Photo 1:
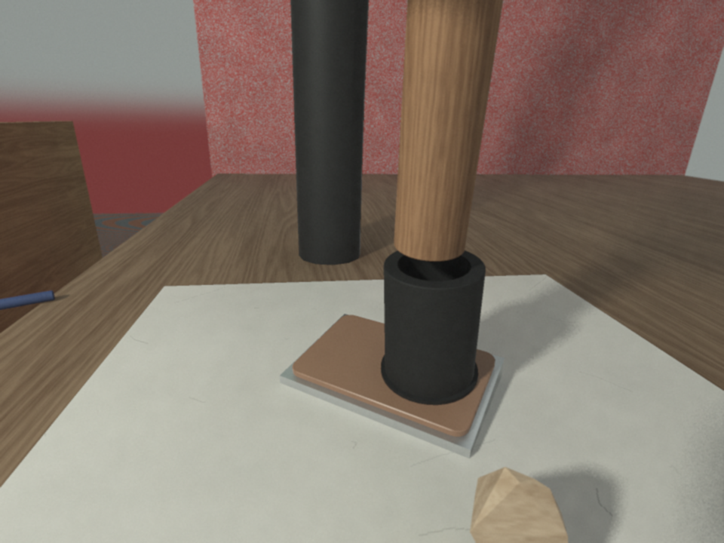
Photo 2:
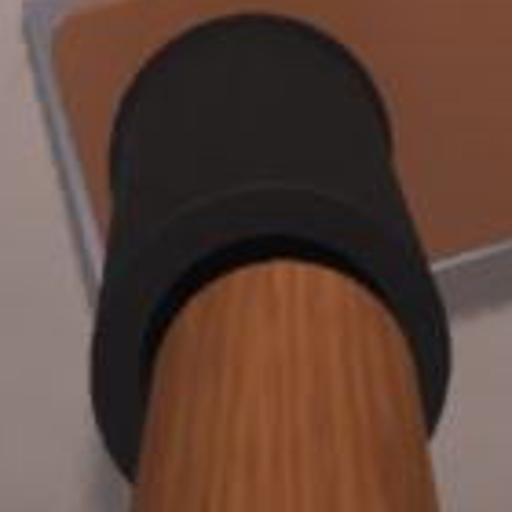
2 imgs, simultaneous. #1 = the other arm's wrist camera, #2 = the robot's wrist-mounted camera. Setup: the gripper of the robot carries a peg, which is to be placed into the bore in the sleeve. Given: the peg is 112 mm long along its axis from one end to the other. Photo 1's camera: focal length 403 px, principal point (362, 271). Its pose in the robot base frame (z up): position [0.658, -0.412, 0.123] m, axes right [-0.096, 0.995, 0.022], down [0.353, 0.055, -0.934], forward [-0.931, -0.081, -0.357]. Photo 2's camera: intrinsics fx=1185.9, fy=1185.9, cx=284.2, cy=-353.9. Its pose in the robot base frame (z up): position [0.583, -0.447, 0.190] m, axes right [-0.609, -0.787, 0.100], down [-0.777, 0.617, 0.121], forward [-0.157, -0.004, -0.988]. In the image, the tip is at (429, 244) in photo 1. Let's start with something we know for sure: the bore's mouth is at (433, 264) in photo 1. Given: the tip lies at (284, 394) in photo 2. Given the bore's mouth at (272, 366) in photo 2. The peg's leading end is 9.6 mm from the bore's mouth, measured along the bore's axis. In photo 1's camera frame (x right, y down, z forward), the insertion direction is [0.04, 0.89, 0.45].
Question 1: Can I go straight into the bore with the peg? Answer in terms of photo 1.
Not yet. Tilt the peg's tail end 3 deg left and 2 deg away from the camera, pivoting on its tip. Move the peg 2 mm right and 2 mm away from the camera. Then slide it straight in.
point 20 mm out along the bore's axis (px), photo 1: (436, 217)
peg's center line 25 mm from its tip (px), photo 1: (435, 183)
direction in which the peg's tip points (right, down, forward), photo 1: [-0.01, 0.87, 0.50]
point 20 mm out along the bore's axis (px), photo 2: (284, 492)
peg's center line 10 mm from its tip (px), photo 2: (284, 459)
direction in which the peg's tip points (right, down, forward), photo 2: [0.00, 0.00, 1.00]
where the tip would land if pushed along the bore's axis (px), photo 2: (278, 340)
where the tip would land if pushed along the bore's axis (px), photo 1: (428, 265)
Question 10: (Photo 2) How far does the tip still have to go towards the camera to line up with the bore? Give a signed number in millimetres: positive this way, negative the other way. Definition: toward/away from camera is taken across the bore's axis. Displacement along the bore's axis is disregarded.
-3
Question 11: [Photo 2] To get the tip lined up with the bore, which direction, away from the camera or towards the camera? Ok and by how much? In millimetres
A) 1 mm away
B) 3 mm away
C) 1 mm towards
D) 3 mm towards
B
